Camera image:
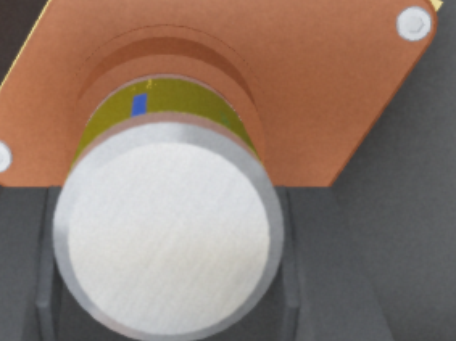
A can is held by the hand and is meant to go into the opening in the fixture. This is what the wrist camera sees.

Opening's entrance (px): (165, 152)
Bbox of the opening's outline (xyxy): [83, 72, 247, 228]
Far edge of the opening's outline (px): (164, 228)
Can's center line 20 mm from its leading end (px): (166, 184)
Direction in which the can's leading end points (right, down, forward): [-0.01, -0.22, 0.98]
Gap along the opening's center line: 10.4 mm
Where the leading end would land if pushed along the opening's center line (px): (164, 136)
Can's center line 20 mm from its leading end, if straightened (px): (164, 199)
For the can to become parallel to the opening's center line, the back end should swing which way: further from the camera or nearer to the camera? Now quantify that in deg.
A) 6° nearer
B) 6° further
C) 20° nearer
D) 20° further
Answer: B
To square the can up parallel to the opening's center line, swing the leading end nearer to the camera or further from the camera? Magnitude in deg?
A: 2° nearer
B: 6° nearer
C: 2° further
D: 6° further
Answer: B
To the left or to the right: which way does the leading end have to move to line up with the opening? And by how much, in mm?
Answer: Right, 0.1 mm
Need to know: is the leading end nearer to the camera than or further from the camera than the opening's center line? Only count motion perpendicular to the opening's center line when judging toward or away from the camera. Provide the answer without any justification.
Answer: Nearer
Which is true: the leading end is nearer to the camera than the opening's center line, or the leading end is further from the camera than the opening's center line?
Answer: Nearer
